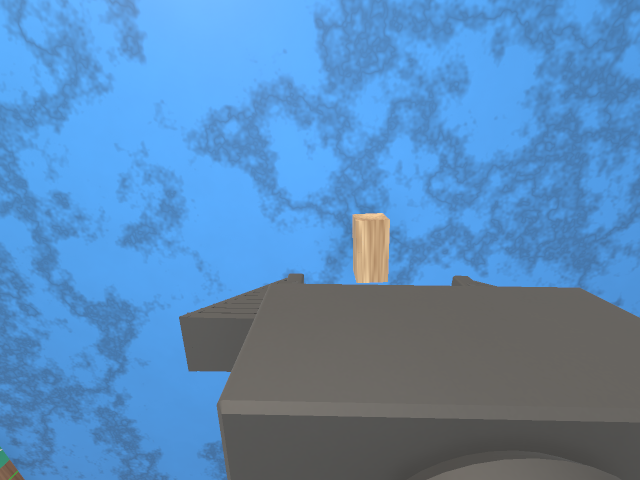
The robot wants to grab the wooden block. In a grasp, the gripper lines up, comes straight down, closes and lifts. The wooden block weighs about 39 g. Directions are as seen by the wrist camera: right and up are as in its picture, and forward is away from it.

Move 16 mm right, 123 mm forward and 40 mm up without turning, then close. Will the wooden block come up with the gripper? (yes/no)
yes

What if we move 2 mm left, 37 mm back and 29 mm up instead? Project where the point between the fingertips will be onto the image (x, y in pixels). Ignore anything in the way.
[394, 223]

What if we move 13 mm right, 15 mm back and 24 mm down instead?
[410, 338]

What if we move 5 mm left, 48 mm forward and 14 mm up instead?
[355, 252]

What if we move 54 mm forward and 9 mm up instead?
[361, 258]

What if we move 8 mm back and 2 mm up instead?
[381, 281]

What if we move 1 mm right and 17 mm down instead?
[380, 313]

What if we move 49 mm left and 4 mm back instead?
[284, 283]

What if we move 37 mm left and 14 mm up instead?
[308, 256]
